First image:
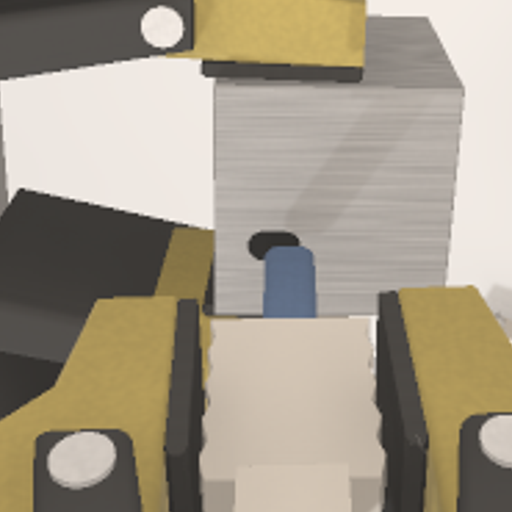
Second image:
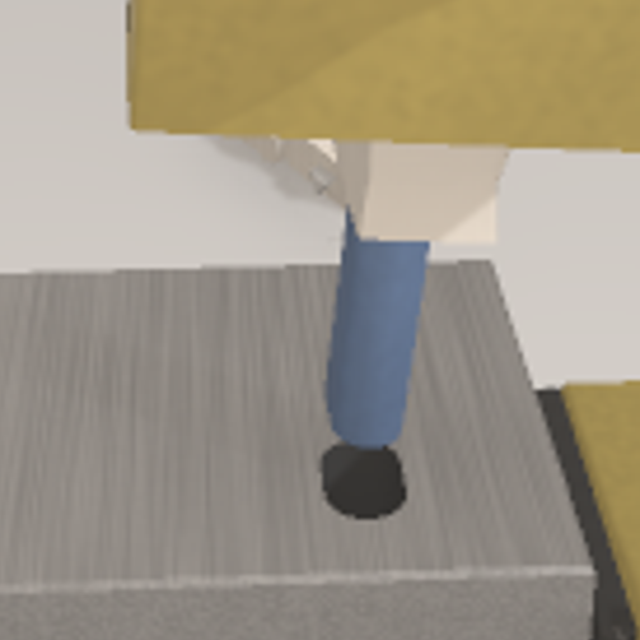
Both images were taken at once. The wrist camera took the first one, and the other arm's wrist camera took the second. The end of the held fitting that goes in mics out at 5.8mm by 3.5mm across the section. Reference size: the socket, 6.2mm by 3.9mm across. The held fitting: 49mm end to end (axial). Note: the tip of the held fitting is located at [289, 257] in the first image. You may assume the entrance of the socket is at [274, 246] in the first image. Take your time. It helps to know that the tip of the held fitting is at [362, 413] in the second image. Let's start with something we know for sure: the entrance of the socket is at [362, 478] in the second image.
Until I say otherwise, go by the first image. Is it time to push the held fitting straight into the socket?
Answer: Not yet. Tilt the held fitting's rear end 5° to the near side, pivoting on its tip. Roll it 2° clockwise, as seen from its rear end. Shift the held fitting 1.7 mm left. Then slide it straight in.
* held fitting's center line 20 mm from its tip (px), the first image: [291, 379]
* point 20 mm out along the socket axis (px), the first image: [275, 347]
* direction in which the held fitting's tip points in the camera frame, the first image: [-0.02, -0.46, 0.89]
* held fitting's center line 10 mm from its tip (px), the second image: [386, 233]
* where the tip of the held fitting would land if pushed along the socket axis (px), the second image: [361, 456]
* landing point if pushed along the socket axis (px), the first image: [288, 246]
